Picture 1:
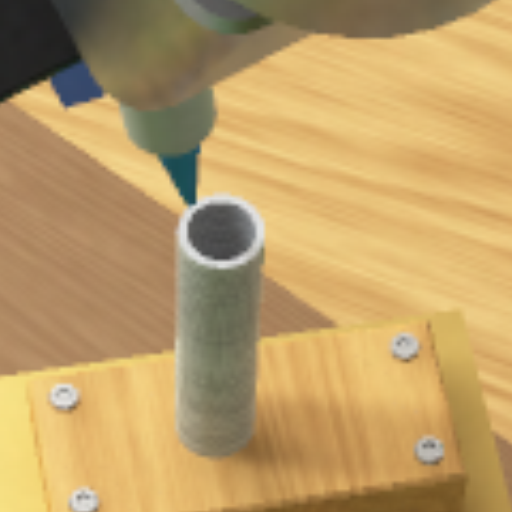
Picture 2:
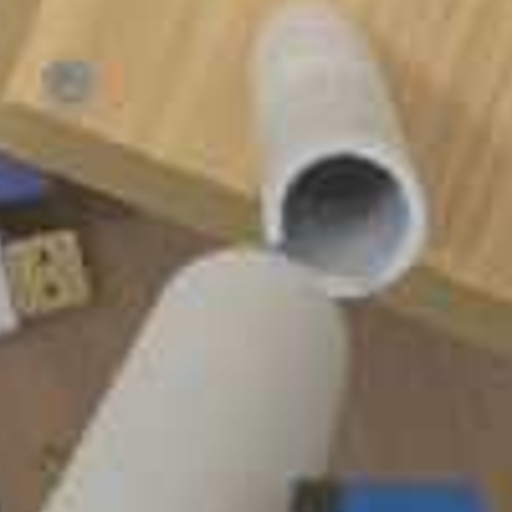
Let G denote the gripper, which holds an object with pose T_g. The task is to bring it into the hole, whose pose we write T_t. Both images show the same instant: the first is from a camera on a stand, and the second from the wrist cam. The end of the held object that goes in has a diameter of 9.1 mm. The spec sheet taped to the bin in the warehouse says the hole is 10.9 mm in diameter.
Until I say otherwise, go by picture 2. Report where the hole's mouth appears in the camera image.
(344, 217)
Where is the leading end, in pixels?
(286, 248)
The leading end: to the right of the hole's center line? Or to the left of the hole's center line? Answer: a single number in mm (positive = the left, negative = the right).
5
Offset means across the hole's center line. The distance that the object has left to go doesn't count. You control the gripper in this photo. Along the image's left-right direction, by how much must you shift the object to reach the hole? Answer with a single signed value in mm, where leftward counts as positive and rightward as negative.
-5 mm
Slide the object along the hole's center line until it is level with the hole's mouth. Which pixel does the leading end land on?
(281, 206)
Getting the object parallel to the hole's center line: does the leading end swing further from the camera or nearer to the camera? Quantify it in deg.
3° nearer
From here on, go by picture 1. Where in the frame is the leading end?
(190, 201)
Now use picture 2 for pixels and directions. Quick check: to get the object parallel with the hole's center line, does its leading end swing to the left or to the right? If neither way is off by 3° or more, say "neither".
left
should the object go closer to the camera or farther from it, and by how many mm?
farther from the camera, 2 mm
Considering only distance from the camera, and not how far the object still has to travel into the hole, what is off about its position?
It is too close to the camera
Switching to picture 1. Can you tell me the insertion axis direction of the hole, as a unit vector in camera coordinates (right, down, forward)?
[0.00, 0.44, 0.90]
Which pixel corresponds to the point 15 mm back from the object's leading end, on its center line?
(178, 149)
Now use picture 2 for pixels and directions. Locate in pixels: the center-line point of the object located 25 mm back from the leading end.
(246, 351)
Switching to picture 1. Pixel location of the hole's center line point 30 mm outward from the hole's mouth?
(225, 118)
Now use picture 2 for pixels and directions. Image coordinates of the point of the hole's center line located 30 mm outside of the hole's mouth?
(371, 341)
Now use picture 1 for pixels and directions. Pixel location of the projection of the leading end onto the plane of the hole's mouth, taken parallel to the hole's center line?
(189, 242)
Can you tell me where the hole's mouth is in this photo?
(221, 231)
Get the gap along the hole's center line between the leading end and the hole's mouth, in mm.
11
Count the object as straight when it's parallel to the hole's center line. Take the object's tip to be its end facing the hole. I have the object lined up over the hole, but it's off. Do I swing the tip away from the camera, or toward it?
Toward the camera.
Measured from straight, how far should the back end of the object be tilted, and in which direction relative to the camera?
3°, away from the camera
